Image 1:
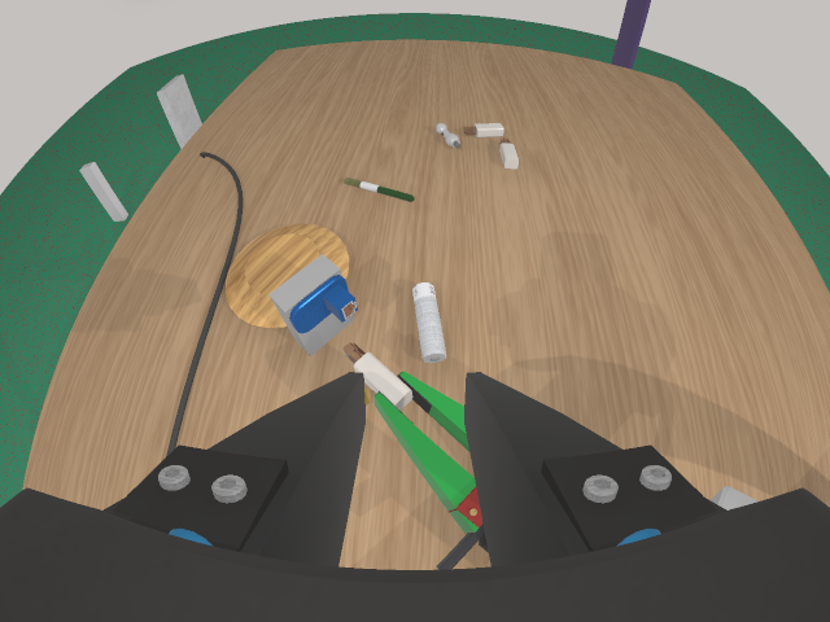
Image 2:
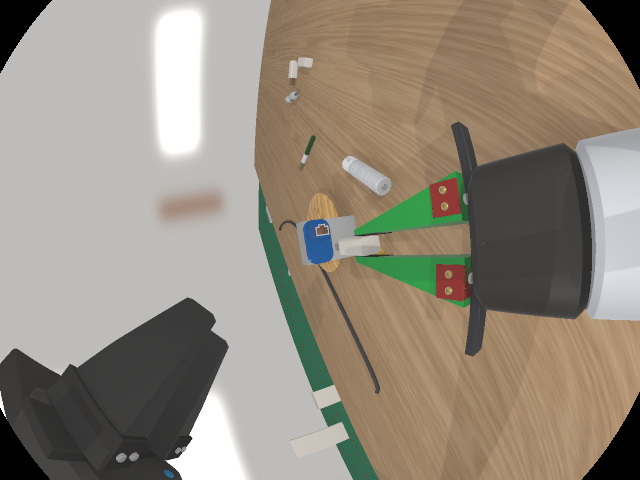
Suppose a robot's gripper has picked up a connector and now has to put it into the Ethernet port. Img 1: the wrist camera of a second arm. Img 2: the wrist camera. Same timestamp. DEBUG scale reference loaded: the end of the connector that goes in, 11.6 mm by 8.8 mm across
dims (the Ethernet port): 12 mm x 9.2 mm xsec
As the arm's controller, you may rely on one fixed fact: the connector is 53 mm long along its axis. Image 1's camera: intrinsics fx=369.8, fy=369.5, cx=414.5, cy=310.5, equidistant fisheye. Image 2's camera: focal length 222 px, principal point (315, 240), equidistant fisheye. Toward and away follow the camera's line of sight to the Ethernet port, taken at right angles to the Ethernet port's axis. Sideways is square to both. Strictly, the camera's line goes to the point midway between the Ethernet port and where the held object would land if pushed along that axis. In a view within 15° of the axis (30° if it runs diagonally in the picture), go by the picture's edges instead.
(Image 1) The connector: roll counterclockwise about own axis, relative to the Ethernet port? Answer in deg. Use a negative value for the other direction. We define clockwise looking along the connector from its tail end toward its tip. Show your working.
Across its tip, its midline runs from (343, 353) to (352, 344)
Matched to the Ethernet port, that would run from (343, 353) to (352, 344)
So it's rolled about 0°
So: 0
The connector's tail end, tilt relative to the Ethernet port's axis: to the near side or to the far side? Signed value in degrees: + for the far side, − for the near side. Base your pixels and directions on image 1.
-2
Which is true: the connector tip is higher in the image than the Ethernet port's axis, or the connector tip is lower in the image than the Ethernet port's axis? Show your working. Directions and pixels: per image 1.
Tip at (348, 349), Ethernet port at (348, 310)
Gap along the axis ≈ 17.5 mm
Pushed straight in, it lands at (331, 333)
Its miss has a component of 28.2 px toward the bottom of the picture
Scale that way ≈ 1.47 px/mm
Offset = 28.2 / 1.47 = 19.2 mm
So: lower
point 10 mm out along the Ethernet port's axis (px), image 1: (358, 319)
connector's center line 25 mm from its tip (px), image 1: (373, 373)
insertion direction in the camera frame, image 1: [-0.72, -0.58, 0.38]
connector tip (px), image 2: (340, 246)
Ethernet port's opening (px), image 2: (322, 230)
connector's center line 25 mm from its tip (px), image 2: (352, 245)
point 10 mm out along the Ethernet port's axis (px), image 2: (326, 229)
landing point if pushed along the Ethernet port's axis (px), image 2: (332, 246)
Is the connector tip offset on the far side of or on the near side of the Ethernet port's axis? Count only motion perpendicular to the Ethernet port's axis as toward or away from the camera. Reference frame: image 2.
far side
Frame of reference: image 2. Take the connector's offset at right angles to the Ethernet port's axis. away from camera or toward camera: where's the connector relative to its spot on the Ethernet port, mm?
away from camera, 9.1 mm
